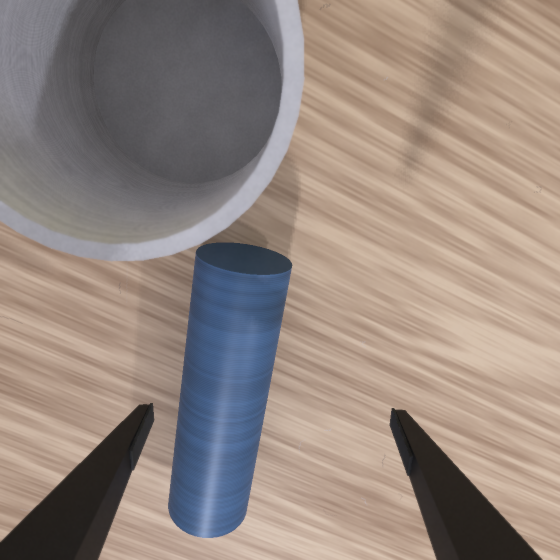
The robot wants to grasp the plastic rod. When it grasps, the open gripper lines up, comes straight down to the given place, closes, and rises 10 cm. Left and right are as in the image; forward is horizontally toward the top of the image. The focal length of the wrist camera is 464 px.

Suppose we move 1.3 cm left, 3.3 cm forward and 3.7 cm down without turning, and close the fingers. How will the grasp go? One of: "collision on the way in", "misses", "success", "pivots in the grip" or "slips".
success

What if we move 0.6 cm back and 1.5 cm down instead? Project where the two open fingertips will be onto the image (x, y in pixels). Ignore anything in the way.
(166, 400) and (378, 405)

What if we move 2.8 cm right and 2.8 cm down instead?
(253, 363) and (452, 368)

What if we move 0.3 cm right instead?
(164, 411) and (400, 416)
